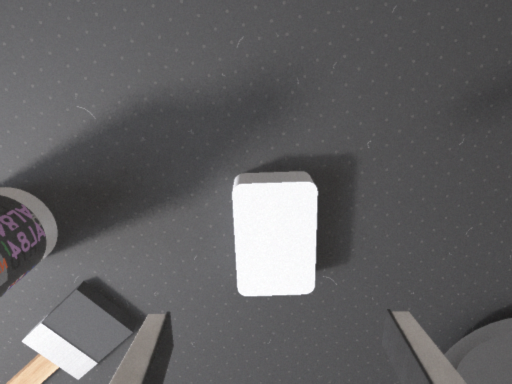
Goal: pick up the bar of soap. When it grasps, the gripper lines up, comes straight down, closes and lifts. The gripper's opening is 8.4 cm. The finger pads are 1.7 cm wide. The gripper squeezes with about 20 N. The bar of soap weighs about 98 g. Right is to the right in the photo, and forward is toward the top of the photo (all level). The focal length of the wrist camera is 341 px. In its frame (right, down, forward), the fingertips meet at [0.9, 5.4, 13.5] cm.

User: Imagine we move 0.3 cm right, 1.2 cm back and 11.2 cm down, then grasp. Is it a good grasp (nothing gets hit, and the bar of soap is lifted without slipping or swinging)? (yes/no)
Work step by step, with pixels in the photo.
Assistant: Open fingertips: [212, 231] and [328, 230]
Their height above the table: 1.5 cm
Way in: clear.
The fingers overlap it by 1.0 cm from their tips.
Width at the pads: 5.6 cm
Once gripped, the pads press on it head-on.
Weight: about 98 g
Center of mass: [274, 234], 0.4 cm horizontally from the middle of where it's gripped
The pads can hold that.
Answer: yes
